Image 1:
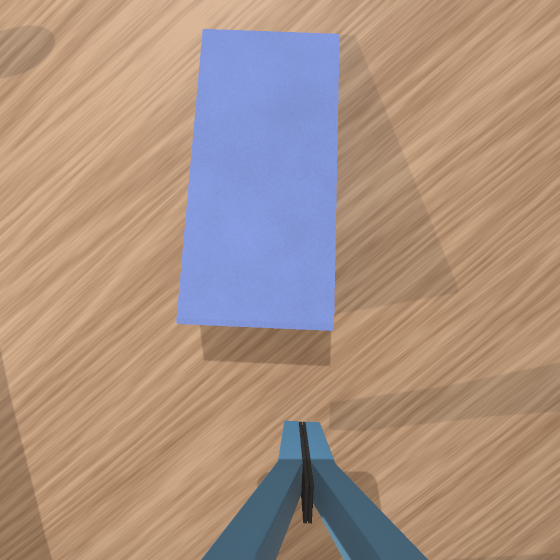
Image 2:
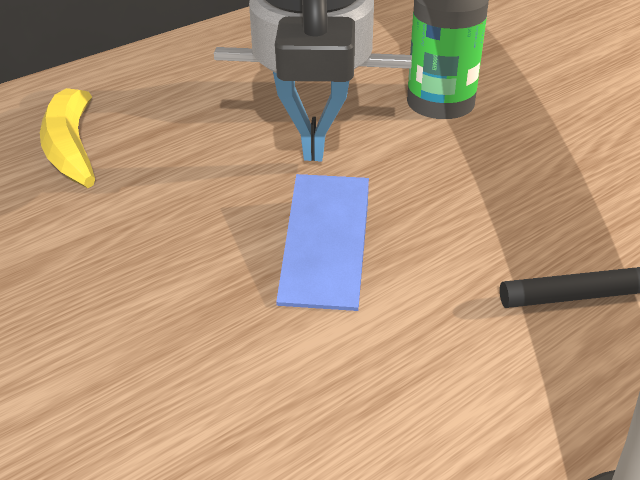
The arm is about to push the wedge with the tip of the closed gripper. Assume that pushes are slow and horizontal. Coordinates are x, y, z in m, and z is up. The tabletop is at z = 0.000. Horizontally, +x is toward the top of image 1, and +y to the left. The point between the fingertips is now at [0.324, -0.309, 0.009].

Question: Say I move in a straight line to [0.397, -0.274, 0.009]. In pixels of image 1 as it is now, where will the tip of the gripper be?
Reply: [204, 240]

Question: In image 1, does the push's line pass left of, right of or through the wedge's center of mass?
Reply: Left of it

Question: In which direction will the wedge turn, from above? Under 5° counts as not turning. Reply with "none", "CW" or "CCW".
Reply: CW

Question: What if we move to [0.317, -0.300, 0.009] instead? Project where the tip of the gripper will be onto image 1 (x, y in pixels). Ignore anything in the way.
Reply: [278, 453]

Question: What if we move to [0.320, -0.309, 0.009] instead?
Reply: [301, 445]
